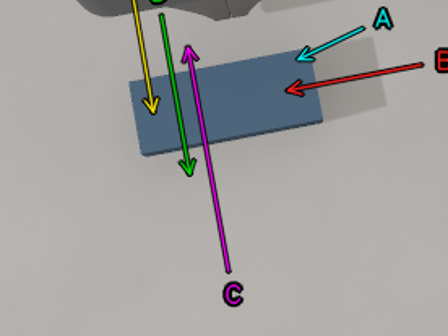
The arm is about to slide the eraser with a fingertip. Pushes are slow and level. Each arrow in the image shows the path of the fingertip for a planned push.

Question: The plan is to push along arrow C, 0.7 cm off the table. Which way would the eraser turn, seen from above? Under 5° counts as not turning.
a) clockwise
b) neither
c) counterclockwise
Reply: a
